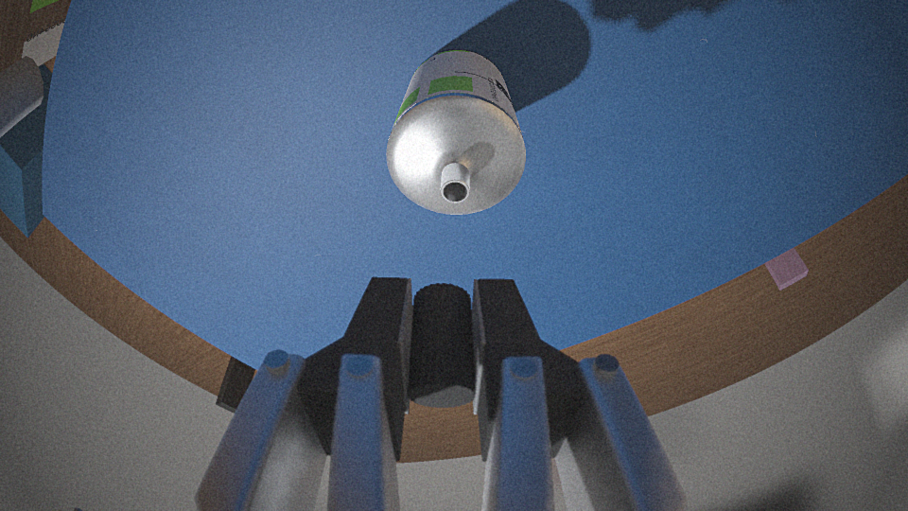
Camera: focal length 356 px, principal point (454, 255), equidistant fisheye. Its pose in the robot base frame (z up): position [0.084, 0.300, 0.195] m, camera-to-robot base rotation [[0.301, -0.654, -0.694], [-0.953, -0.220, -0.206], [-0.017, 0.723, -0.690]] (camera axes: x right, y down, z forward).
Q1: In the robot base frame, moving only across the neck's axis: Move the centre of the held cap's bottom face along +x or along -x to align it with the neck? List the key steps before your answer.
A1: Move right ≈ 2.6 mm, along [0.27, -0.96, 0.00]
Move farther from the camera ≈ -2.6 mm, along [-0.96, -0.27, 0.00]
x: 2.6 × 0.27 + -2.6 × -0.96 = 3.2 mm
Answer: +x
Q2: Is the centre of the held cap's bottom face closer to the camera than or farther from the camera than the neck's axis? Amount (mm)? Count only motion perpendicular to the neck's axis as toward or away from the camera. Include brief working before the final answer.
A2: Leading end at (442, 300), neck at (455, 192)
Gap along the axis ≈ 44.3 mm
Pushed straight on, it lands at (447, 197)
Its miss has a component of 5.9 px farther from the camera
Scale that way ≈ 2.3 px/mm
Offset = 5.9 / 2.3 = 2.6 mm
Answer: 2.6 mm farther
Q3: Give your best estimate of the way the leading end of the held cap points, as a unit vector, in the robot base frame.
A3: [-0.01, 0.03, -1.00]
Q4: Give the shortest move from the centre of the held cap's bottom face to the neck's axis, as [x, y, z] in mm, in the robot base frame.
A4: [3.2, -1.8, 0.0]
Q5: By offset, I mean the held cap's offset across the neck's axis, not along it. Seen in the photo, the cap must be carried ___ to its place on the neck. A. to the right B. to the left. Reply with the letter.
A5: A
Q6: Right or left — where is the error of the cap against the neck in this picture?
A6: Left
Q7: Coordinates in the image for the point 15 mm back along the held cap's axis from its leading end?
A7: (441, 351)
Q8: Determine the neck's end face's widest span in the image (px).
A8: 30
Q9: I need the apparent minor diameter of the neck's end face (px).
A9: 24
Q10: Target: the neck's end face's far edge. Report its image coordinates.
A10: (454, 203)
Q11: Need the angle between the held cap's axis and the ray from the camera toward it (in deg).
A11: 54
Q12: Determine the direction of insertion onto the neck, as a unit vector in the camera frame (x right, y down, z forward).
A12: [0.02, -0.72, 0.69]
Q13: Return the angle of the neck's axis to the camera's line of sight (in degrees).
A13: 36
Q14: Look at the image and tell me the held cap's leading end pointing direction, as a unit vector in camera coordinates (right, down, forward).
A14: [-0.01, -0.72, 0.69]
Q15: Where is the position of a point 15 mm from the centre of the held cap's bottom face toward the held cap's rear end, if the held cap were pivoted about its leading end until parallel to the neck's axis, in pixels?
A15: (440, 351)
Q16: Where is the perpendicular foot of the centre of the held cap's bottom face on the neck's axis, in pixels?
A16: (452, 295)
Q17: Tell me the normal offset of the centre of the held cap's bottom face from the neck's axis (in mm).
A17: 3.7
